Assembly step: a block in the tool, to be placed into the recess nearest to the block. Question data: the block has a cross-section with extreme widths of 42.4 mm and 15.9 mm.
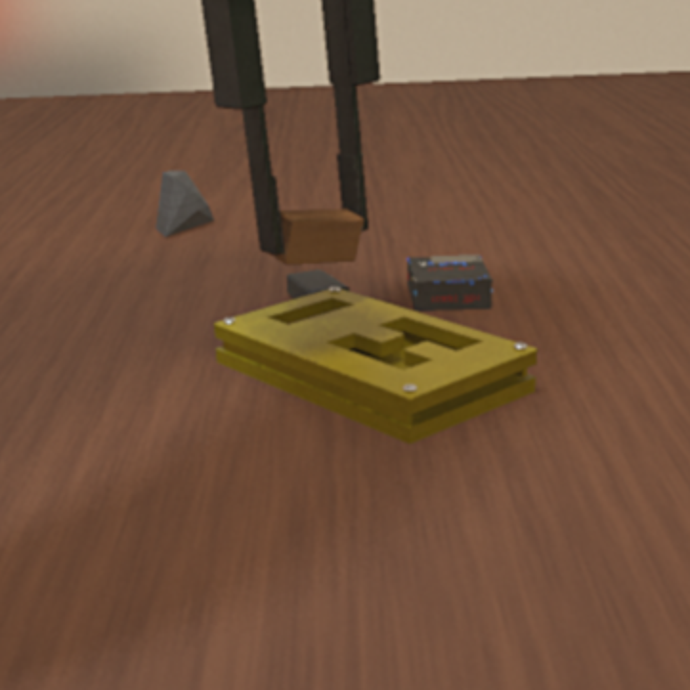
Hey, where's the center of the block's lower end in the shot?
(312, 258)

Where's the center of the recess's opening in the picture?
(311, 310)

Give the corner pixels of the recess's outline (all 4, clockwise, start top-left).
(265, 317), (332, 297), (355, 304), (288, 325)

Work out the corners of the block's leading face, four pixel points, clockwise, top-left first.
(270, 255), (336, 252), (352, 261), (285, 265)

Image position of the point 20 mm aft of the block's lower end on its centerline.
(319, 219)

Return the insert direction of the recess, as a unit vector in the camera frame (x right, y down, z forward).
[0.04, 0.91, 0.42]

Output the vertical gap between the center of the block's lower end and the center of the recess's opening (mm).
27.5 mm

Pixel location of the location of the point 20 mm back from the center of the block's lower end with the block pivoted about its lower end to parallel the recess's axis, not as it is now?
(310, 218)

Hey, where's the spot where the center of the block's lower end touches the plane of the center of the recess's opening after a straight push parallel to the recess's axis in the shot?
(313, 311)

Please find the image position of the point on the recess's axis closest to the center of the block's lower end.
(309, 257)

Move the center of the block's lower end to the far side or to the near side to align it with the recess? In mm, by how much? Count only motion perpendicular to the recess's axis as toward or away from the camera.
Can't tell exactly from this view: probably between 4.0 mm to the near side and 9.0 mm to the far side. I'd look again from closer, or from another side.

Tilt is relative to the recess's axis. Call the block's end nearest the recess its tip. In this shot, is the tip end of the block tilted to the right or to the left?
It's tilted to the left.

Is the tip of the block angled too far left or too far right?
Too far left

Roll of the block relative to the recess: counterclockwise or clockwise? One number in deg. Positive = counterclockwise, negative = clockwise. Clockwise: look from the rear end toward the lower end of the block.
-6
